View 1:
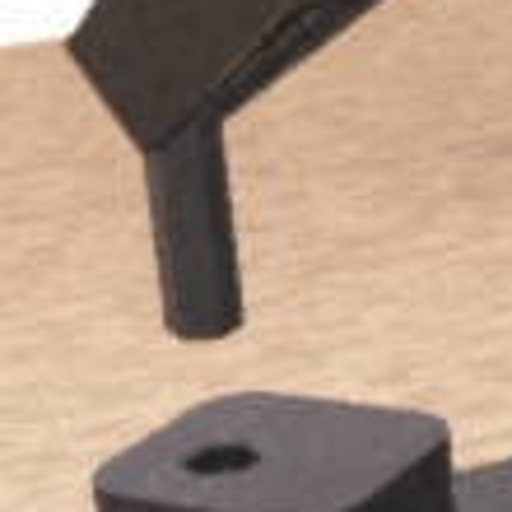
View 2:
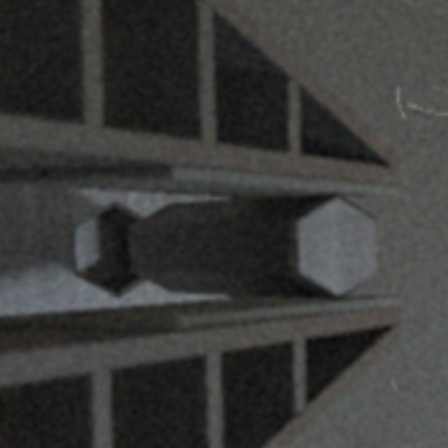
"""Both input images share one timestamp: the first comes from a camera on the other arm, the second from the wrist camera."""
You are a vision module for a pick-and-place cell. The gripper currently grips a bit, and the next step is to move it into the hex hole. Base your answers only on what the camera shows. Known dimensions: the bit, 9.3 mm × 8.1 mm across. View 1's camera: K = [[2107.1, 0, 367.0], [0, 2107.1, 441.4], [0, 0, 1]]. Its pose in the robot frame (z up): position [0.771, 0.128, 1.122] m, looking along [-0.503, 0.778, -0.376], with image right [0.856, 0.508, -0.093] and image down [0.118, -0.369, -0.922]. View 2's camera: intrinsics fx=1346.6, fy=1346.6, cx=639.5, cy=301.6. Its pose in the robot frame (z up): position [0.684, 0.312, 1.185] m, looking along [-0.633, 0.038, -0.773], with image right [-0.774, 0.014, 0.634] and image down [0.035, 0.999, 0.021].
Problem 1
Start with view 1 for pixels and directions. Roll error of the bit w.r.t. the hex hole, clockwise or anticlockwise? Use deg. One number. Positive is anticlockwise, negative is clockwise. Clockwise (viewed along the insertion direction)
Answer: 0
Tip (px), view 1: (205, 331)
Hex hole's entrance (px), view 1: (222, 457)
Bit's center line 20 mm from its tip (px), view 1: (184, 161)
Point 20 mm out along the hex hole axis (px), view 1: (201, 295)
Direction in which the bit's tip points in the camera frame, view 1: [0.09, 0.92, 0.37]
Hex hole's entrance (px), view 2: (116, 249)
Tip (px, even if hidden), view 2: (167, 248)
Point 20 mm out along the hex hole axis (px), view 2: (182, 247)
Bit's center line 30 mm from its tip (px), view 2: (291, 247)
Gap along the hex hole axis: 15.6 mm
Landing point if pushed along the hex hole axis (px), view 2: (117, 249)
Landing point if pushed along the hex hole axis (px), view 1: (222, 457)
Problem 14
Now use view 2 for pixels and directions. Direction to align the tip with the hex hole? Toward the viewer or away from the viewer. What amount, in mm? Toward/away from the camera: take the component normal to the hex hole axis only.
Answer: Toward, 0.1 mm
